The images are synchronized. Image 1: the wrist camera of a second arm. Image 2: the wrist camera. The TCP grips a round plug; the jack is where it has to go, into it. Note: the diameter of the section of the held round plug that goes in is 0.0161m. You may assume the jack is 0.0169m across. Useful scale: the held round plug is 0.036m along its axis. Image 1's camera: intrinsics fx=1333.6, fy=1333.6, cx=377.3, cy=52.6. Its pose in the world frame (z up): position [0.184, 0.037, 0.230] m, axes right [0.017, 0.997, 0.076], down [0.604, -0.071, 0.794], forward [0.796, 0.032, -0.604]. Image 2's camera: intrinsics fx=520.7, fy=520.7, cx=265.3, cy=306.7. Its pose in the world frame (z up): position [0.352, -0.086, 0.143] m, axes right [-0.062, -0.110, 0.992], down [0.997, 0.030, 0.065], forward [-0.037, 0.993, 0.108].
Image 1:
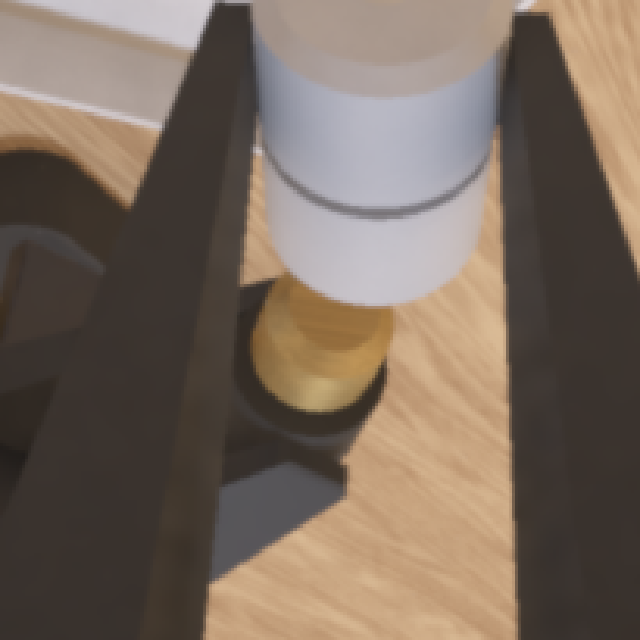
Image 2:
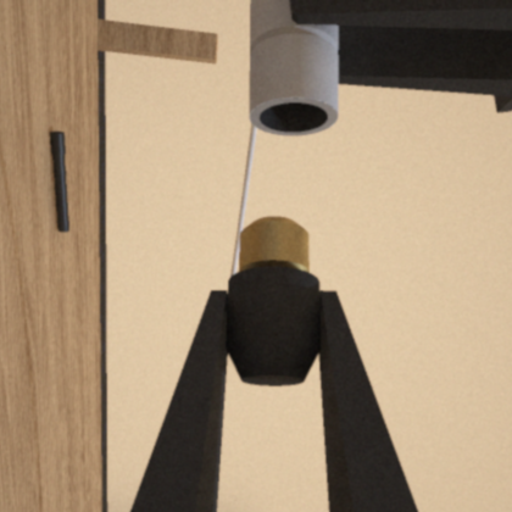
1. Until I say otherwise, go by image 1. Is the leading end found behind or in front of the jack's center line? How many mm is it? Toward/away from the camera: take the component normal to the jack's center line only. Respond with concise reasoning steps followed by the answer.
Image 1: leading end at [335, 307], jack at [374, 210]
Image 2: leading end at [274, 227], jack at [293, 118]
Let g be the gap along the axis, d the offset away from image 1's camera, and s the offset to the right in image 1
s ≈ -4.1 mm
In image 1 it looks 11.7 mm out along the axis: 0.55 g - 0.83 d - 0.02 s = 11.7
In image 2 it looks 23.9 mm out along the axis: 0.91 g - 0.03 d + 0.41 s = 23.9
Solving: g = 28.3 mm, d = 4.7 mm
Final answer: behind, 4.7 mm

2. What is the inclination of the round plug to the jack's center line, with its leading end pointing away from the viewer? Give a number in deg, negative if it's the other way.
-1

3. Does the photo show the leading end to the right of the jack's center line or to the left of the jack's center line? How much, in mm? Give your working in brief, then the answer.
Leading end at [335, 307], jack at [374, 210]
Gap along the axis ≈ 28.2 mm
Pushed straight in, it lands at [334, 171]
Its miss has a component of 40.0 px to the left
Scale that way ≈ 9.76 px/mm
Offset = 40.0 / 9.76 = 4.1 mm
Final answer: left, 4.1 mm

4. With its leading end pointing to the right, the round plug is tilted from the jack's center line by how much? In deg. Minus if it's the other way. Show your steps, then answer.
Leading end at [335, 307]
30 mm back along its center line: [284, 410]
If it were straight, that would be at [335, 417]
The difference has a component of 50.8 px to the left
At about 7.32 px/mm, that's 50.8 / 7.32 = 6.9 mm
Its rear end leans asin(6.9 / 30) = 13° that way, so its leading end points to the right
Final answer: 13
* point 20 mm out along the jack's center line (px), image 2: [293, 198]
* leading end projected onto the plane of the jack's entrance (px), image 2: [275, 110]
